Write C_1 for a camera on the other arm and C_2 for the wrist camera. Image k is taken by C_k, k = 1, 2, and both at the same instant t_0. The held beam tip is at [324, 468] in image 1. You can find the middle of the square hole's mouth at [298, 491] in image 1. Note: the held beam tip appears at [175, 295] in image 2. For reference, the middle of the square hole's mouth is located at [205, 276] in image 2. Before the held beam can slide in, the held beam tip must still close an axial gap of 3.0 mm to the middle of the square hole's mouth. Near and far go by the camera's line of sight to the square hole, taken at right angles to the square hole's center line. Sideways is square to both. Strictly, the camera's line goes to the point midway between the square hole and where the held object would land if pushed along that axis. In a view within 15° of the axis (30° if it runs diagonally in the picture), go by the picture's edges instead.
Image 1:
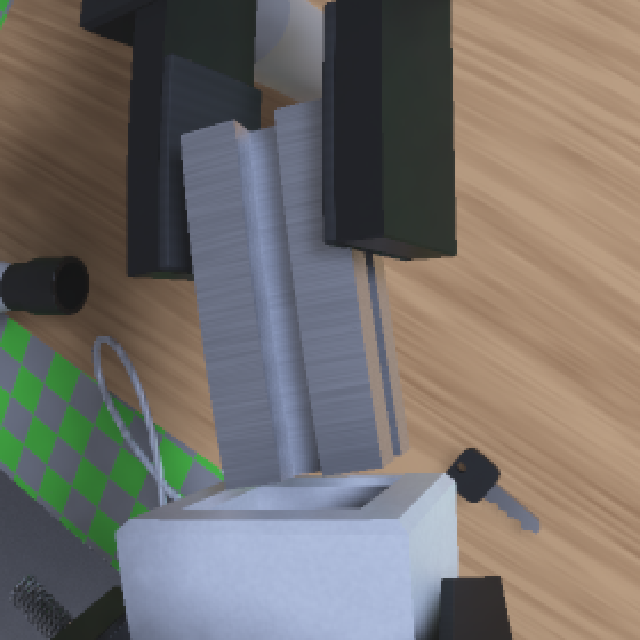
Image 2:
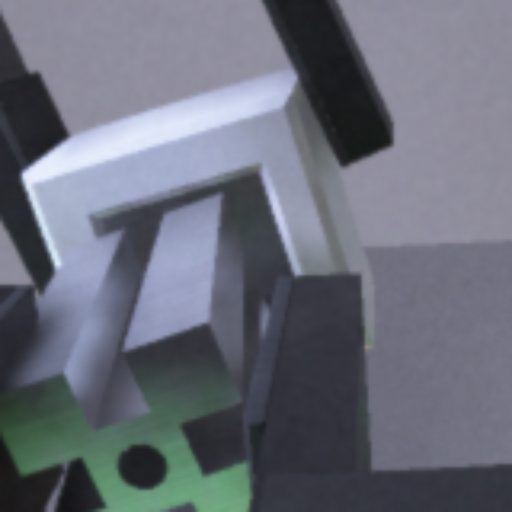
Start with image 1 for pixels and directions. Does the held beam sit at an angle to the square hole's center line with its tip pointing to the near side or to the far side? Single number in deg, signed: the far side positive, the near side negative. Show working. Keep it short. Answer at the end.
Tip at [324, 468]
30 mm back along its center line: [291, 242]
If it were straight, that would be at [315, 238]
The difference has a component of 1.7 px to the far side
At about 1.19 px/mm, that's 1.7 / 1.19 = 1.4 mm
Its rear end leans asin(1.4 / 30) = 3° that way, so its tip points to the near side
Final answer: -3
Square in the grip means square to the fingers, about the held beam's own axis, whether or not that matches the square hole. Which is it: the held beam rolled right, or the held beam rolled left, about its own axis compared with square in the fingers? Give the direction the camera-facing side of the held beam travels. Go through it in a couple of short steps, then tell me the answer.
Across its tip, its midline runs from [254, 478] to [397, 457]
Square in the fingers, that would run from [264, 474] to [390, 460]
So it's rolled about 16° right
Final answer: Right
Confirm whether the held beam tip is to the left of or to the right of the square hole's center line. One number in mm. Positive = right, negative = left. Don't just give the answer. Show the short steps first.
Tip at [324, 468], square hole at [298, 491]
Gap along the axis ≈ 3.0 mm
Pushed straight in, it lands at [325, 490]
Its miss has a component of 26.8 px right
Scale that way ≈ 7.52 px/mm
Offset = 26.8 / 7.52 = 3.6 mm
Final answer: 3.6
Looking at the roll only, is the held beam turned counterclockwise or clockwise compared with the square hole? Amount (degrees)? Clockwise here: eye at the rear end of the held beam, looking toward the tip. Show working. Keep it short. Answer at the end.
Across its tip, its midline runs from [254, 478] to [397, 457]
Matched to the square hole, that would run from [255, 477] to [397, 458]
So it's rolled about 2° counterclockwise
Final answer: 2° counterclockwise
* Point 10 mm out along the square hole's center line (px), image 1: [294, 416]
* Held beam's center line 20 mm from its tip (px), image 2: [163, 356]
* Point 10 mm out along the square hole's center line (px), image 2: [192, 304]
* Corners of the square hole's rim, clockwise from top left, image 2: [98, 220], [258, 172], [311, 330], [156, 372]
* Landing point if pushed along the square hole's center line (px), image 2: [179, 287]
